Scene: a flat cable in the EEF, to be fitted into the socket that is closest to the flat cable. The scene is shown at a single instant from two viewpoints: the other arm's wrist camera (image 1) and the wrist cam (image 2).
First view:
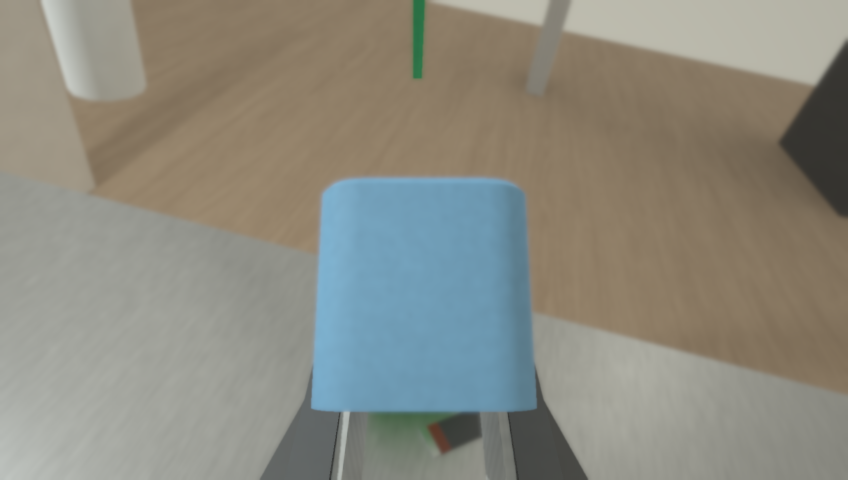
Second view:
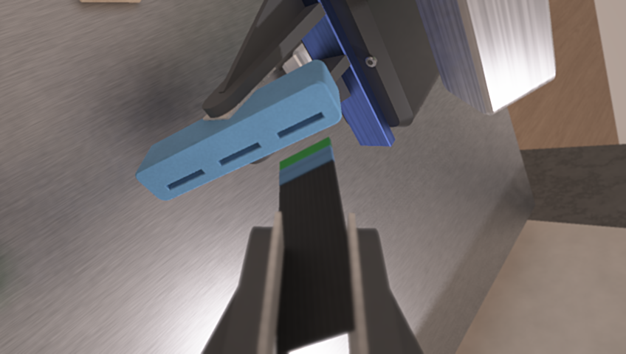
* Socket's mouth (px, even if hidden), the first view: (395, 225)
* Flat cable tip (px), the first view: (418, 40)
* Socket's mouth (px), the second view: (299, 125)
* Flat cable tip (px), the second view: (304, 151)
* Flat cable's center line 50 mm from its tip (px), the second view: (317, 331)
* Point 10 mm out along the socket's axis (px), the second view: (298, 144)
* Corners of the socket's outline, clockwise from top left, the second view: (276, 133), (320, 112), (324, 117), (279, 138)
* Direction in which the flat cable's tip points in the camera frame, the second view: [-0.06, -0.62, 0.79]
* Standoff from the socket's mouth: 18.2 mm
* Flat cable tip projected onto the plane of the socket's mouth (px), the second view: (305, 115)
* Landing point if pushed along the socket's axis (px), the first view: (417, 215)
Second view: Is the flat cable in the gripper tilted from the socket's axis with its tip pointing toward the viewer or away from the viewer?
Away
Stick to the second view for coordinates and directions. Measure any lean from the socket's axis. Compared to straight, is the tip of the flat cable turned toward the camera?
No
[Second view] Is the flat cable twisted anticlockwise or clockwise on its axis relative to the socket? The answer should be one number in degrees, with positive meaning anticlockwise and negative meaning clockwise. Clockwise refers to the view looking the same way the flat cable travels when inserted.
1
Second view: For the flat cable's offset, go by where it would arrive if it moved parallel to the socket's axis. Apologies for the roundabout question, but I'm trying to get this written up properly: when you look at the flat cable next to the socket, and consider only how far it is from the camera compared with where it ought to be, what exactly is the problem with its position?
It's too close to the camera
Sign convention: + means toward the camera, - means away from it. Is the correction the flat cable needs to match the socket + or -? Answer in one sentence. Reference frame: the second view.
The correction is -.
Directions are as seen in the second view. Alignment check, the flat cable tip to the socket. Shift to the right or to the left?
Left
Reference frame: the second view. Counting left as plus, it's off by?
-1.7 mm
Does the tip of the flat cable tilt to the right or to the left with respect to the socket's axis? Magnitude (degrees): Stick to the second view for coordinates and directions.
Left, 3°
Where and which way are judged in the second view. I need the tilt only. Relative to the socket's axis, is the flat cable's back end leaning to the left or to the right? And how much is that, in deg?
Right, 3°
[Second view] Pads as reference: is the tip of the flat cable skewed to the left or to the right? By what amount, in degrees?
Left, 4°
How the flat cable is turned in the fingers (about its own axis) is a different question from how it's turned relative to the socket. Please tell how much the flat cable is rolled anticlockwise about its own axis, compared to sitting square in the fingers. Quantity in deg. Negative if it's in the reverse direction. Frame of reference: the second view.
30
